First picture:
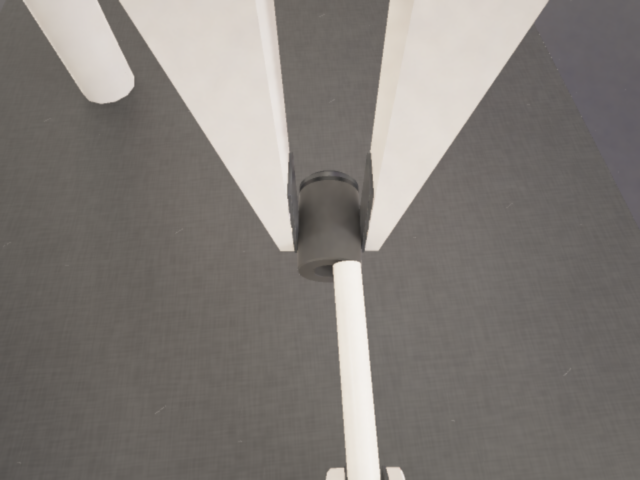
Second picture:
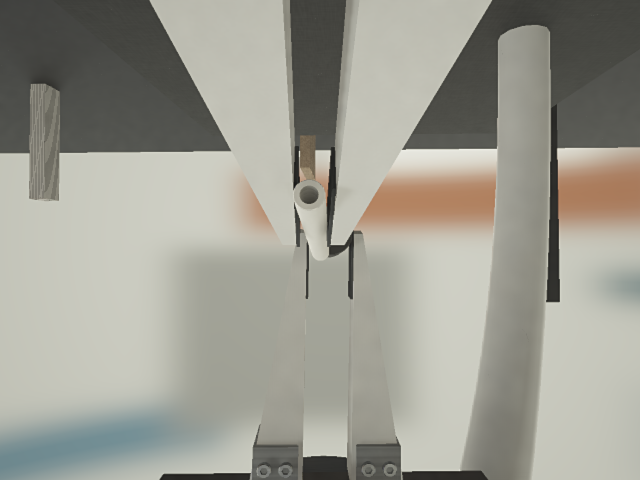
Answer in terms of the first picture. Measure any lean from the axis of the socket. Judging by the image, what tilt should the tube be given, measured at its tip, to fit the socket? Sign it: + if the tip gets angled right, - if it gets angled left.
3°
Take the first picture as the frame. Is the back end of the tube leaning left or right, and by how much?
Right, 3°
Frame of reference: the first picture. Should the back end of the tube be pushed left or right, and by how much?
Left, 3°
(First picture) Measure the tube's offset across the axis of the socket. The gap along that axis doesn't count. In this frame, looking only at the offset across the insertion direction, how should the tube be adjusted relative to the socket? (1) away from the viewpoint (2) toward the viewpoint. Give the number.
1
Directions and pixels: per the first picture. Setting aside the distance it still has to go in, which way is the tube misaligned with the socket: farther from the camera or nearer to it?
Nearer
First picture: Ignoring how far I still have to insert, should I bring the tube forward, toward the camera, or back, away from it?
I should bring it back.
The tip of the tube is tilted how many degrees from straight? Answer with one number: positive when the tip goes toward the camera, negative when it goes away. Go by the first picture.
+6°
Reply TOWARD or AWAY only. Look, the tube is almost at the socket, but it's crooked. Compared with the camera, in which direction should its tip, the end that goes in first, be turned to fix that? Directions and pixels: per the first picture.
AWAY
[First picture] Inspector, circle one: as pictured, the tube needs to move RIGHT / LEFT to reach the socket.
Left
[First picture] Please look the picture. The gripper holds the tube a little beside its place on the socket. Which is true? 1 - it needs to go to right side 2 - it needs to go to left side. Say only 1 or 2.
2
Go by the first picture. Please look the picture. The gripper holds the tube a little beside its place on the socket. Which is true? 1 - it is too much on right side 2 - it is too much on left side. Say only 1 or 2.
1
